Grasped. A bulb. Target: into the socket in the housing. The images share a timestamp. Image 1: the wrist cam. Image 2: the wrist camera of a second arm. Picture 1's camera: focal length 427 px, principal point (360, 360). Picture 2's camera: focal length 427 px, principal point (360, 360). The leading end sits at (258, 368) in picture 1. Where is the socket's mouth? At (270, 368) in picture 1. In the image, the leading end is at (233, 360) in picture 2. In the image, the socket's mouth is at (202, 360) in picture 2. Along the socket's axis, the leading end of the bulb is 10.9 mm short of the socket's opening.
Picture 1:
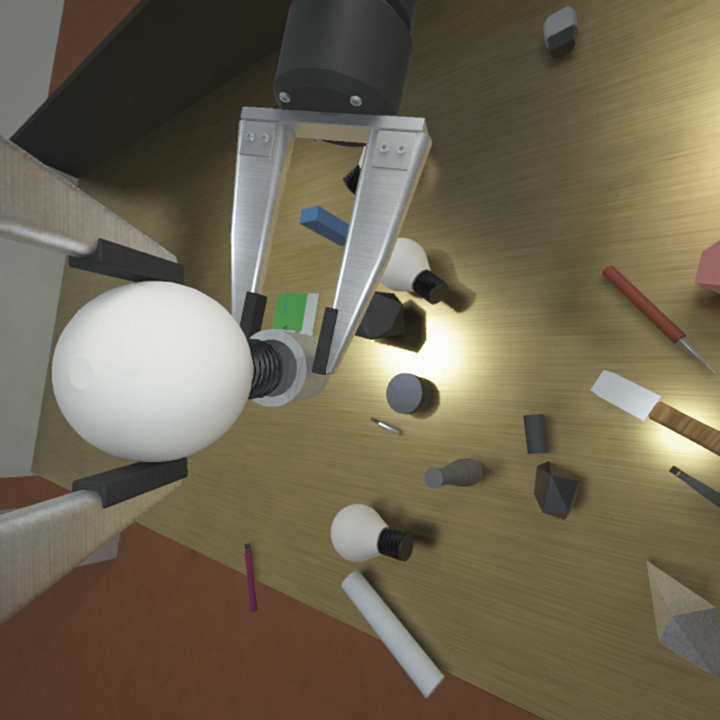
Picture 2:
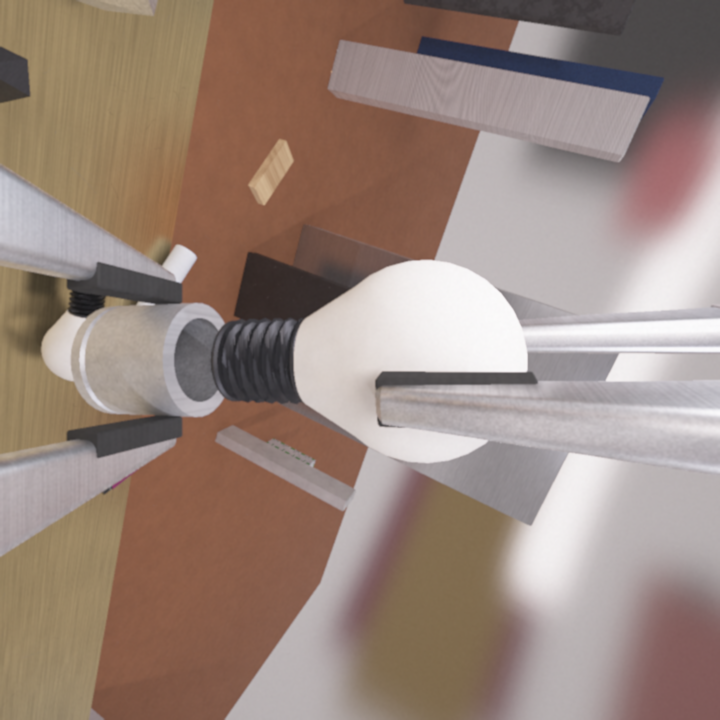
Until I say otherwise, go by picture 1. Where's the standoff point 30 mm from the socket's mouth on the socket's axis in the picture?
(234, 369)
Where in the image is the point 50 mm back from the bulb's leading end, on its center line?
(179, 370)
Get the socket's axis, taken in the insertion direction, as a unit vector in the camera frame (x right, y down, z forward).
[0.28, 0.01, 0.96]
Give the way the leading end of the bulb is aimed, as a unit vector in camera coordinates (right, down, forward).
[0.28, 0.00, 0.96]
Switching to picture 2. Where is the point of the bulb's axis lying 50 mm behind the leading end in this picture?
(391, 361)
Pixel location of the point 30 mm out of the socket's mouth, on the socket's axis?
(289, 360)
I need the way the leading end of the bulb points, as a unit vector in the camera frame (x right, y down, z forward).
[-0.97, 0.00, 0.25]
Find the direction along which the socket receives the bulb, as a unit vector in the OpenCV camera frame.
[-0.97, 0.00, 0.25]
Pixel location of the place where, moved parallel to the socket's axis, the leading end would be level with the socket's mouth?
(202, 360)
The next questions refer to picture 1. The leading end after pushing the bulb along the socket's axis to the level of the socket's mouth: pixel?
(270, 368)
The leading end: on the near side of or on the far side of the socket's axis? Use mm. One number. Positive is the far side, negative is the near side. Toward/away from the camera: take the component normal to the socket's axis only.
0.3
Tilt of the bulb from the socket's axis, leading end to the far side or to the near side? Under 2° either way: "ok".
ok
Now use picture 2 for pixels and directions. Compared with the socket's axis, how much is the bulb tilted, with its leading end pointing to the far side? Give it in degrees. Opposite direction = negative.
0
